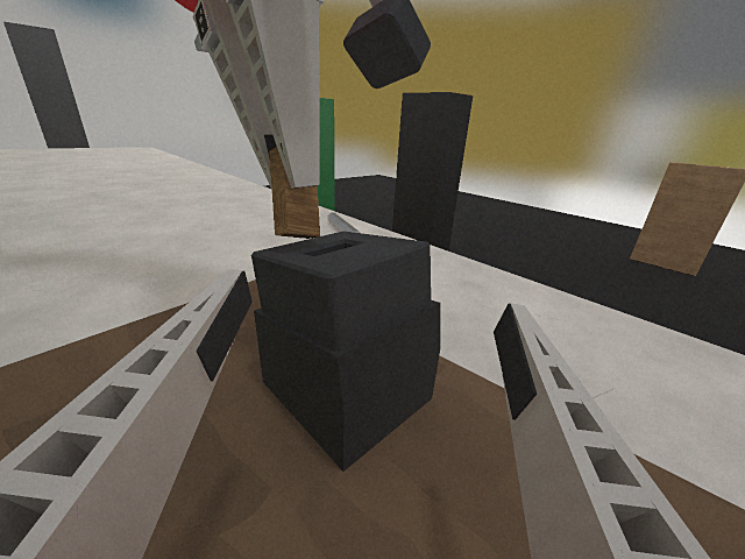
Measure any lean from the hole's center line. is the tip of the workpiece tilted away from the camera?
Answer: no
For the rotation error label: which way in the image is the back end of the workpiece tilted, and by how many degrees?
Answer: Right, 4°
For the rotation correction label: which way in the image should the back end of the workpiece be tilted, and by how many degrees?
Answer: Left, 4°
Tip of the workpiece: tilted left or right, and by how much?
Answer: Left by 4°
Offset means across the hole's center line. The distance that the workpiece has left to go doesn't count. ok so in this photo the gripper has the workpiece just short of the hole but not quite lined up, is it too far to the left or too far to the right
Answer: too far to the left
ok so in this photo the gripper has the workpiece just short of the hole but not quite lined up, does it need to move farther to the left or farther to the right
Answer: farther to the right
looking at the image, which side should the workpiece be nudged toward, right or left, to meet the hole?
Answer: right
